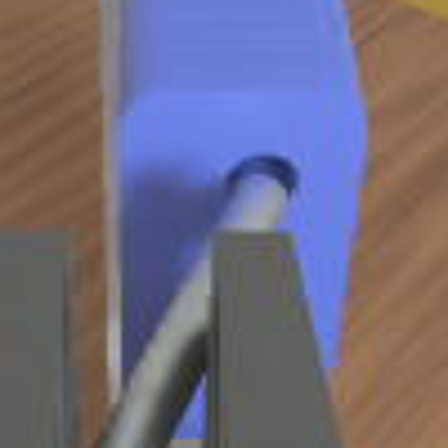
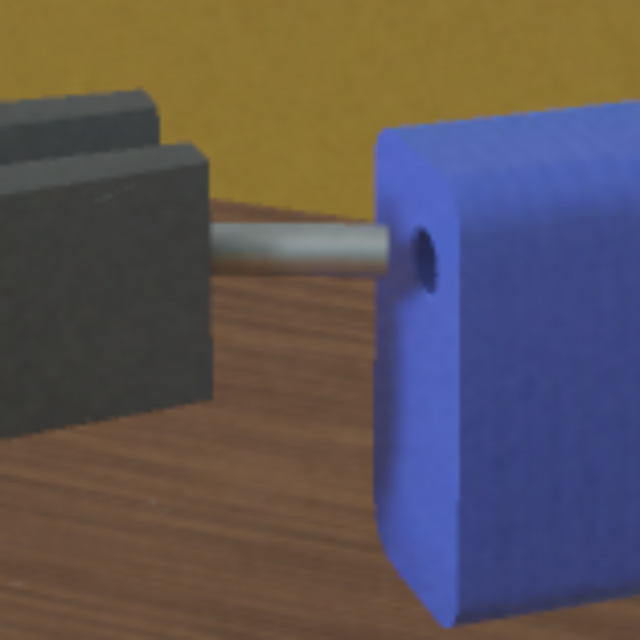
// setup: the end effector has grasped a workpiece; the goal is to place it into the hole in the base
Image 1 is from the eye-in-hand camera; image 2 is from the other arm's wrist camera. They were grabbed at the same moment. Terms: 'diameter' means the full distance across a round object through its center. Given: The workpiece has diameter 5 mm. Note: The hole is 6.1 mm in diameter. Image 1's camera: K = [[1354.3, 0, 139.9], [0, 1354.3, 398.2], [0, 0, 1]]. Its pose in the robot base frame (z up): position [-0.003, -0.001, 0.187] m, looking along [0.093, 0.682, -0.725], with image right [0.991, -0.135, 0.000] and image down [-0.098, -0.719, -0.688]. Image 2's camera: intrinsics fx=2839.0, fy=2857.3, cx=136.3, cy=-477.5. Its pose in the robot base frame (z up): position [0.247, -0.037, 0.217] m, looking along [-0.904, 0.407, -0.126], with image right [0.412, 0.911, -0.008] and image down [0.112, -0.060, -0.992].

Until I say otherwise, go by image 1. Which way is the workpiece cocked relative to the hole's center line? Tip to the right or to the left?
right
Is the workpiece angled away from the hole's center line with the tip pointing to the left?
no
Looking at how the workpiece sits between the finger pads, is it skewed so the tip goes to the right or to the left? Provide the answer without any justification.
right
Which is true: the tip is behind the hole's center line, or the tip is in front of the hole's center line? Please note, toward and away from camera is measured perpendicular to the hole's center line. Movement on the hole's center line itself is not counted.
in front
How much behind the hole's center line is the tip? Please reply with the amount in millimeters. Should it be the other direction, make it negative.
-1.4
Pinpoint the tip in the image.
(261, 198)
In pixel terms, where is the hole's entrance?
(262, 185)
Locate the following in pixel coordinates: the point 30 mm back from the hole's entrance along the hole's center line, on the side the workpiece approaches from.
(287, 433)
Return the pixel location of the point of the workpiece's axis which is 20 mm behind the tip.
(181, 349)
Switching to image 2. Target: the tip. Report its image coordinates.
(387, 251)
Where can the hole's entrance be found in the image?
(423, 262)
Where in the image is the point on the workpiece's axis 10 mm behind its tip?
(282, 250)
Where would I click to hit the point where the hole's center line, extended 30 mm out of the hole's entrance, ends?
(122, 300)
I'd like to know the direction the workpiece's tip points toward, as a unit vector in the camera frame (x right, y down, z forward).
[1.00, -0.01, -0.09]
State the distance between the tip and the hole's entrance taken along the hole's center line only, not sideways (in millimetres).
3.6
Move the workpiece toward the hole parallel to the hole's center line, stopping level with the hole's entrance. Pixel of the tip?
(422, 247)
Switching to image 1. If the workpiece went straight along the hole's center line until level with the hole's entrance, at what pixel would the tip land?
(259, 173)
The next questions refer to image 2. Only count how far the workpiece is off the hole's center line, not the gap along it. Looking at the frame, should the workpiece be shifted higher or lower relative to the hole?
Lower
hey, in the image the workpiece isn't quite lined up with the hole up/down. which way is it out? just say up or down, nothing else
up
